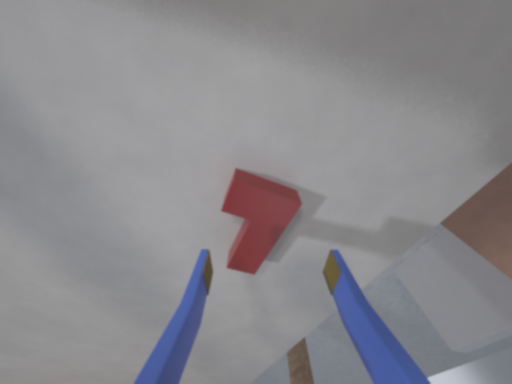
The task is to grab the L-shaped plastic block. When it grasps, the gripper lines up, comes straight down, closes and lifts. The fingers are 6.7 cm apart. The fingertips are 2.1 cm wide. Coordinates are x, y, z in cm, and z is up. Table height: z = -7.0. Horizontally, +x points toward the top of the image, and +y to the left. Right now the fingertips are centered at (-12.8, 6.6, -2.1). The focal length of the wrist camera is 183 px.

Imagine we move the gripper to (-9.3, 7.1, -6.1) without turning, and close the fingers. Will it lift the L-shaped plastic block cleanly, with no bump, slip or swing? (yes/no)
no

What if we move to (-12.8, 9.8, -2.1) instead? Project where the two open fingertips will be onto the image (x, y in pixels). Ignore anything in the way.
(155, 261) and (270, 261)

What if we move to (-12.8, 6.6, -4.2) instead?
(217, 235) and (316, 235)

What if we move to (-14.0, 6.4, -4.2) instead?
(222, 247) and (316, 247)

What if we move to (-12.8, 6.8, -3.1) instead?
(211, 248) and (317, 248)

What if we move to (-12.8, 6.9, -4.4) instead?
(214, 232) and (311, 233)

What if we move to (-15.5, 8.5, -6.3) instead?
(202, 240) and (281, 240)
